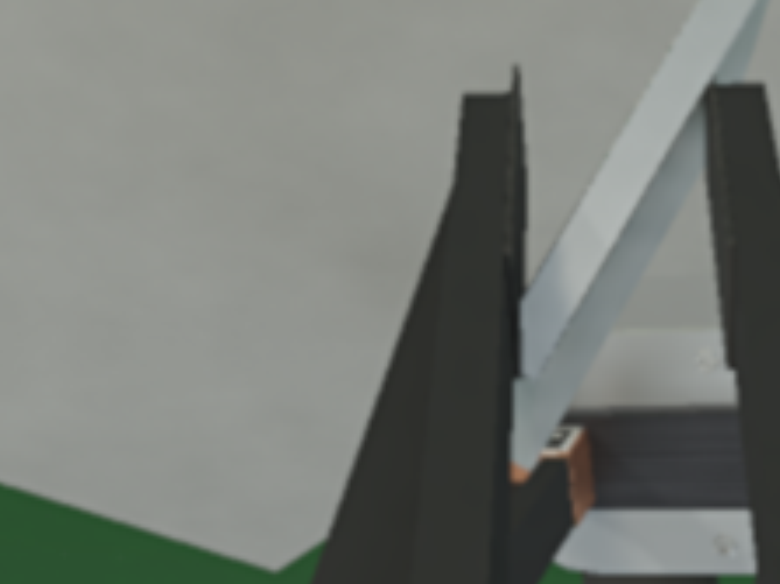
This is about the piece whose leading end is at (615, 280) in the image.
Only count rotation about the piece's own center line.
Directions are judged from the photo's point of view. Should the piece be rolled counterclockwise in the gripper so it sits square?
yes
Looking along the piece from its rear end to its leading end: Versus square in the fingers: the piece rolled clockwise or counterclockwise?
clockwise
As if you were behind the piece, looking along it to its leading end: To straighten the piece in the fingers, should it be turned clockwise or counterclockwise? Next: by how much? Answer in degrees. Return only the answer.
counterclockwise, 30.9°
